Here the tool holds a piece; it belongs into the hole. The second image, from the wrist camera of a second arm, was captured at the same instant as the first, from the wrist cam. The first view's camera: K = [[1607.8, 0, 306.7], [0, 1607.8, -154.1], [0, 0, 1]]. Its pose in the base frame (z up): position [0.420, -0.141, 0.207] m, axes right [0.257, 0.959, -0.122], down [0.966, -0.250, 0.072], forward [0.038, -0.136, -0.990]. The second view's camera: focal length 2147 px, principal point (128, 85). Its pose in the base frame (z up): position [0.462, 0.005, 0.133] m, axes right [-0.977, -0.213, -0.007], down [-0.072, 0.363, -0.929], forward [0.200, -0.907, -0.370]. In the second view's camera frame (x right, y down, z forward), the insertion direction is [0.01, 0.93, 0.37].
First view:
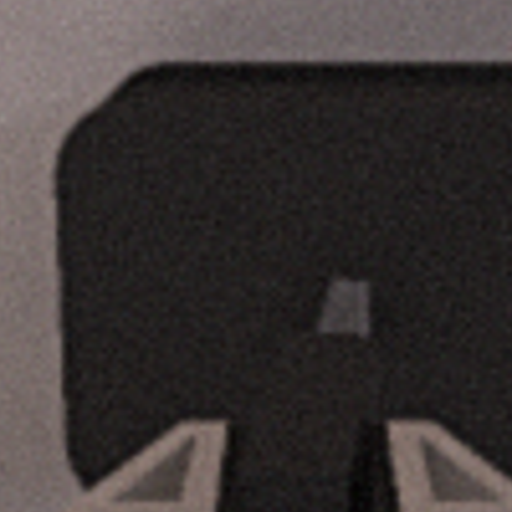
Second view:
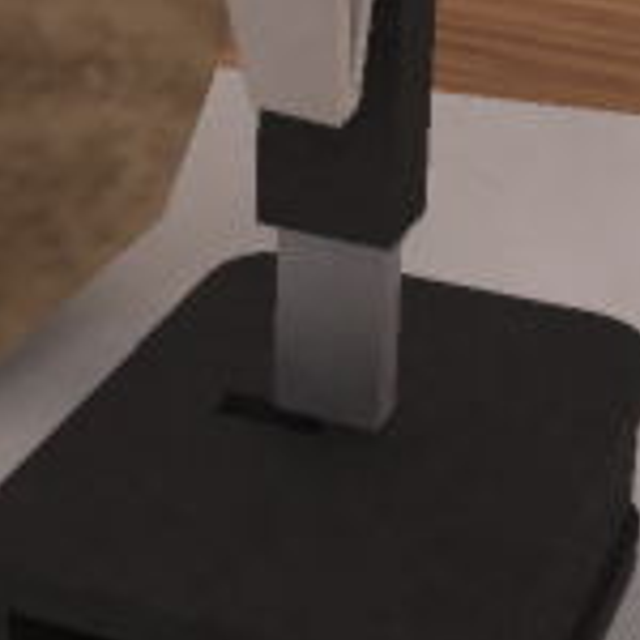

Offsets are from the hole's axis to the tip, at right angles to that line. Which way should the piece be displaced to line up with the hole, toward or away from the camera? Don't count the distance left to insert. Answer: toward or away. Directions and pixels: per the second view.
away
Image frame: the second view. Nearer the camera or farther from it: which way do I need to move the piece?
Farther from it.
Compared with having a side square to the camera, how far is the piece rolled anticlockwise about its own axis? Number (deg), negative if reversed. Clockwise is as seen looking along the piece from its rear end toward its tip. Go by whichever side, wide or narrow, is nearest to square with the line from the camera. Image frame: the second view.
-21
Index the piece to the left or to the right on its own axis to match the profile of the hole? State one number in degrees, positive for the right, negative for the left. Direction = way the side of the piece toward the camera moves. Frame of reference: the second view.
1
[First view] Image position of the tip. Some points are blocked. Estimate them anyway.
(352, 324)
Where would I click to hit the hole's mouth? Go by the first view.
(345, 372)
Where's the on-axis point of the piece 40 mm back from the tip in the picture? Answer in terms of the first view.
(310, 484)
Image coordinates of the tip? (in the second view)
(333, 409)
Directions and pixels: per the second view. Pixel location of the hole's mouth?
(272, 411)
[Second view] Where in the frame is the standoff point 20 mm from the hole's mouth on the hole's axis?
(276, 226)
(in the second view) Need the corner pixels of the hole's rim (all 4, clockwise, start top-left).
(230, 388), (333, 412), (316, 434), (211, 410)
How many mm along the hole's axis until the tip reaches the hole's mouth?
2.5 mm
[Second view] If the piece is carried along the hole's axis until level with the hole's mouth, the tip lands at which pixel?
(333, 432)
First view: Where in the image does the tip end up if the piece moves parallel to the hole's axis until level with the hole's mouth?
(354, 316)
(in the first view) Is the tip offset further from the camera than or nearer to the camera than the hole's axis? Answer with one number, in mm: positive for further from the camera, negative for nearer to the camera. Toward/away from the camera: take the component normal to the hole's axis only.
-6.8
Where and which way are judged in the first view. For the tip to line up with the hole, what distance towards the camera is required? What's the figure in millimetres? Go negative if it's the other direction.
-6.8
